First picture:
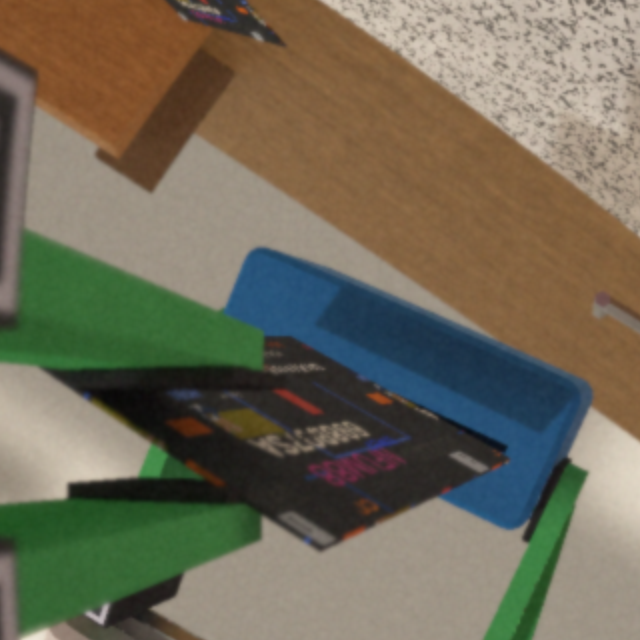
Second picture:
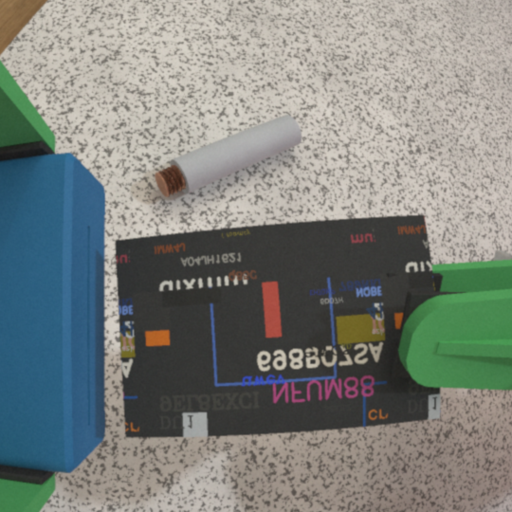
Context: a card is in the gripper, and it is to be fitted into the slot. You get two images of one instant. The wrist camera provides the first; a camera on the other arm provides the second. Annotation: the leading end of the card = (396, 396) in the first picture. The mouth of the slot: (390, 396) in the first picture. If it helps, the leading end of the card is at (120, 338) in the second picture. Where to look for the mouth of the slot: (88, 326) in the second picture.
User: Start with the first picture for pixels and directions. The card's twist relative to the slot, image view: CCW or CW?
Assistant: CW
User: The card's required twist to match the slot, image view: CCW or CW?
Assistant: CCW
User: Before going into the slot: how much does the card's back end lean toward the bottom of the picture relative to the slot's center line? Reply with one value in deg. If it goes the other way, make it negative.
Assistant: 1
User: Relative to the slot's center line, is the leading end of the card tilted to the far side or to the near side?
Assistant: Near side
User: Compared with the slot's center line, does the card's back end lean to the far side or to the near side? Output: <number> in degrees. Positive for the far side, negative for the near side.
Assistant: 5
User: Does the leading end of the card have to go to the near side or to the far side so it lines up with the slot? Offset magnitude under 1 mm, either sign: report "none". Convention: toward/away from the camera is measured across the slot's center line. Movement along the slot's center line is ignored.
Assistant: Far side
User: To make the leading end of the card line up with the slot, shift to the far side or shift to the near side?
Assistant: Far side
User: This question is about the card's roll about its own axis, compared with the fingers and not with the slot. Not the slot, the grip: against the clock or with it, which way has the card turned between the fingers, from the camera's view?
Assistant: with
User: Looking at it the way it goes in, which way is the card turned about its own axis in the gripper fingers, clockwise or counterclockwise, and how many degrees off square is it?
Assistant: 28° clockwise
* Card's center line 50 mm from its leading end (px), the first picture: (280, 413)
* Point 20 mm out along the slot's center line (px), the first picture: (362, 398)
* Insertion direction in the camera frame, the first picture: [0.23, -0.06, 0.97]
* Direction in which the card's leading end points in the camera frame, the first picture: [0.32, -0.10, 0.94]
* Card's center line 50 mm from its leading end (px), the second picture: (309, 325)
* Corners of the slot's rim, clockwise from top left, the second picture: (87, 227), (89, 228), (90, 422), (88, 424)
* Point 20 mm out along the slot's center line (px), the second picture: (161, 326)
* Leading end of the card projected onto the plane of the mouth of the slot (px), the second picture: (90, 338)
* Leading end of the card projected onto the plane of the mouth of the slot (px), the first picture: (406, 395)
